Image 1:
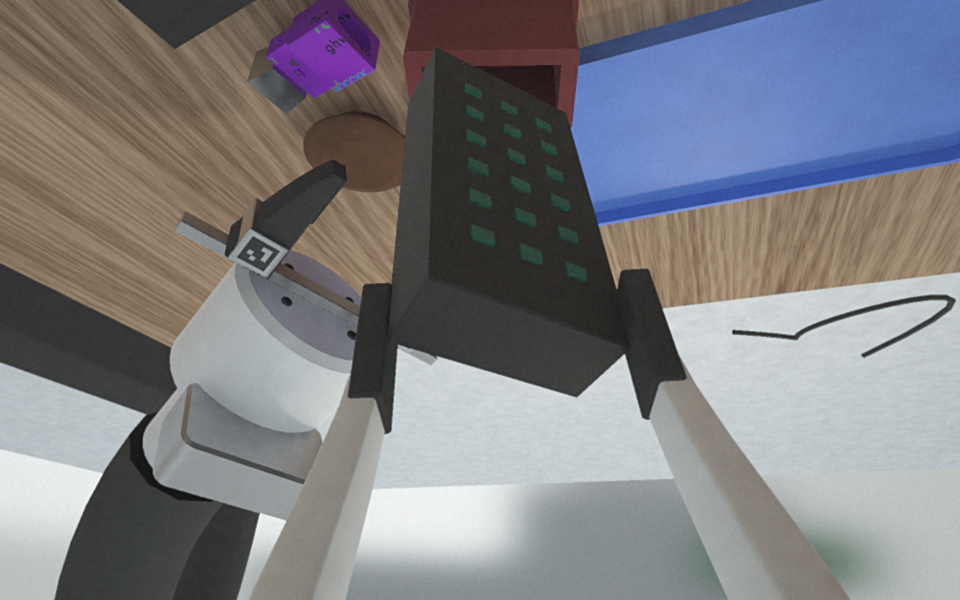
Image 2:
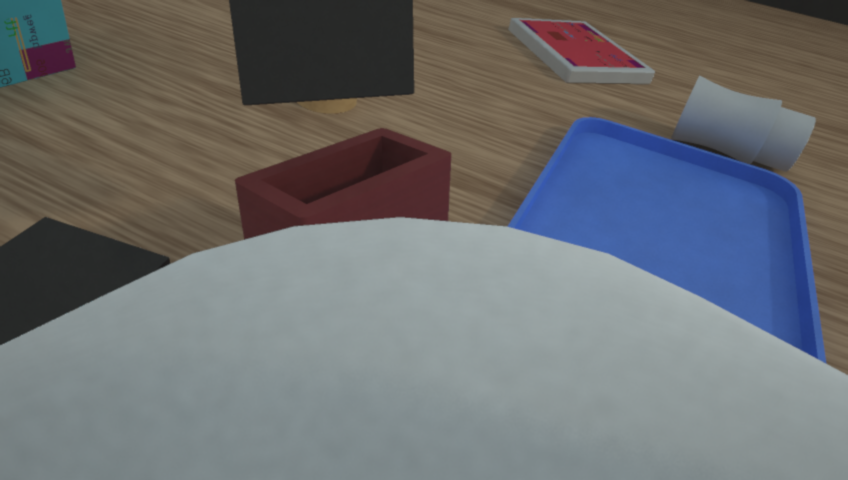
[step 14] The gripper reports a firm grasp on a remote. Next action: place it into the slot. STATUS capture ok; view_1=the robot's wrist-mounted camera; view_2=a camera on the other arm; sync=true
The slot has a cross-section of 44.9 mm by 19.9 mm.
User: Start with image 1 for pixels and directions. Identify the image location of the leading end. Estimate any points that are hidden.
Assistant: [488, 107]
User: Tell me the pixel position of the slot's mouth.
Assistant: [491, 93]
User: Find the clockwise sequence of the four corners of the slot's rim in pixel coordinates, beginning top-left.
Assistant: [421, 66], [561, 64], [557, 118], [427, 119]
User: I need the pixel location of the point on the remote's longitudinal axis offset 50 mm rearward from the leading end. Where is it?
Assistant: [498, 208]
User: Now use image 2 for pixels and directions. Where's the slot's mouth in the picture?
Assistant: [348, 165]
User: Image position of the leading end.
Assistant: [326, 94]
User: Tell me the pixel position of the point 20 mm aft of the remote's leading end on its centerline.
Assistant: [320, 15]
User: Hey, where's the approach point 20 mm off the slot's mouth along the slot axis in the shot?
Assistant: [345, 96]
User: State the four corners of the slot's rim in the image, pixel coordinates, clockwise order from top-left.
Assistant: [260, 179], [381, 135], [428, 153], [306, 204]
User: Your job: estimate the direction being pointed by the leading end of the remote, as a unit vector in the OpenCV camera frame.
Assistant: [0.02, 0.92, 0.39]
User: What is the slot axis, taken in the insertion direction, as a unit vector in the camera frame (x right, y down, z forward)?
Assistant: [-0.01, 0.86, 0.51]
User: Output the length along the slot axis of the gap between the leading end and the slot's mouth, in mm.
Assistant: 18.9 mm
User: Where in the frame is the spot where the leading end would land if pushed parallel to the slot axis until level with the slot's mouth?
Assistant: [330, 158]
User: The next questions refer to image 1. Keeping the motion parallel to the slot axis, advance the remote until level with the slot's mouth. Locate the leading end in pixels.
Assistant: [489, 72]
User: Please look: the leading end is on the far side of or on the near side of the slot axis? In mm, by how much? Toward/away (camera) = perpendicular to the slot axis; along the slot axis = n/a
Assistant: Near side, 7.4 mm
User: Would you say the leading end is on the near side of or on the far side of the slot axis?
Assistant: Near side
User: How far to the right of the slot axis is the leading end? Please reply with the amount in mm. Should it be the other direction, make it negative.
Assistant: -0.9
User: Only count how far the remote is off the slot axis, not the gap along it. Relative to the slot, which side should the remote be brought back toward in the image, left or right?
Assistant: Right
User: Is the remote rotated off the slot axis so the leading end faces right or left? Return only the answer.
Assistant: Left
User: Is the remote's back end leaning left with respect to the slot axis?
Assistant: No
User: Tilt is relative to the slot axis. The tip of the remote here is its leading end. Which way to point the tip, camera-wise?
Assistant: Toward the camera.
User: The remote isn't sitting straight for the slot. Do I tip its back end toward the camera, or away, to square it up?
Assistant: Away
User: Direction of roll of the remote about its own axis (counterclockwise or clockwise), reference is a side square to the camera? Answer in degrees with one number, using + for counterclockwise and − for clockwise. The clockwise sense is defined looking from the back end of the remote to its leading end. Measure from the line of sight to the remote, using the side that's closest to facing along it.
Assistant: -34
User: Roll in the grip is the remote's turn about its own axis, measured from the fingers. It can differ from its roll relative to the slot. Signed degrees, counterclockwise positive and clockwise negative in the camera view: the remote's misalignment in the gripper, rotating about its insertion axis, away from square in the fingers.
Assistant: -30°
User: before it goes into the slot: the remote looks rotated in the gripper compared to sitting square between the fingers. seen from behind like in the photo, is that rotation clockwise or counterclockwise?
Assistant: clockwise
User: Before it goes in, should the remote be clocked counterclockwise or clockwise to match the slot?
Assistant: counterclockwise
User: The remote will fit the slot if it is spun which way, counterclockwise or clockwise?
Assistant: counterclockwise
